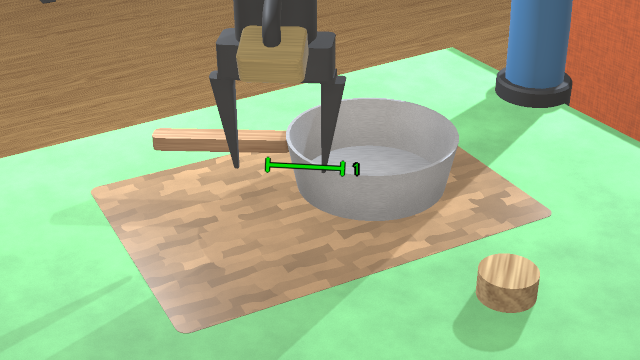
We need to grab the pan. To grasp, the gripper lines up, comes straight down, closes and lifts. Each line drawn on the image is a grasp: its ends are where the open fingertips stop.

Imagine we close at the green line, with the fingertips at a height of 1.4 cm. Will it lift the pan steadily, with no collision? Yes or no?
No
